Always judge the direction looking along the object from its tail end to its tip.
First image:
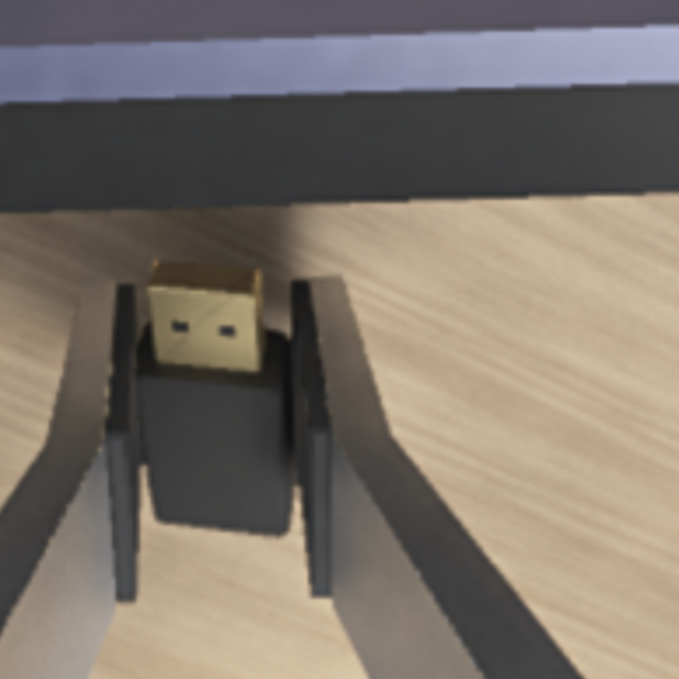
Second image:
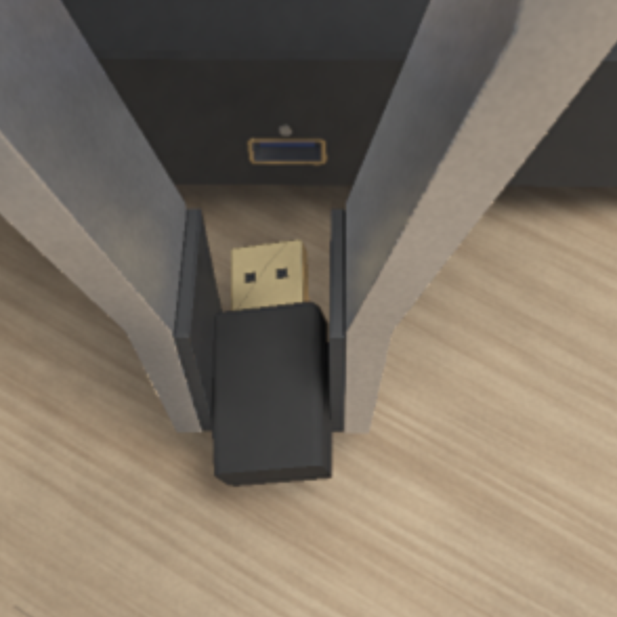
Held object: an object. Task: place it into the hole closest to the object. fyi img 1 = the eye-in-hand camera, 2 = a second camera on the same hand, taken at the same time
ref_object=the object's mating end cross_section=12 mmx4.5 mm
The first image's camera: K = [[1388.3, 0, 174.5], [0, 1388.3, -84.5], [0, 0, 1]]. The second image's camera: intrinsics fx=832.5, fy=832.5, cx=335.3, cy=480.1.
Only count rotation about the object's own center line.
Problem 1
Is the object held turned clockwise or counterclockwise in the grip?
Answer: Counterclockwise
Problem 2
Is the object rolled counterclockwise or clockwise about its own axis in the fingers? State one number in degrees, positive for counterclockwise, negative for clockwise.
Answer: 11
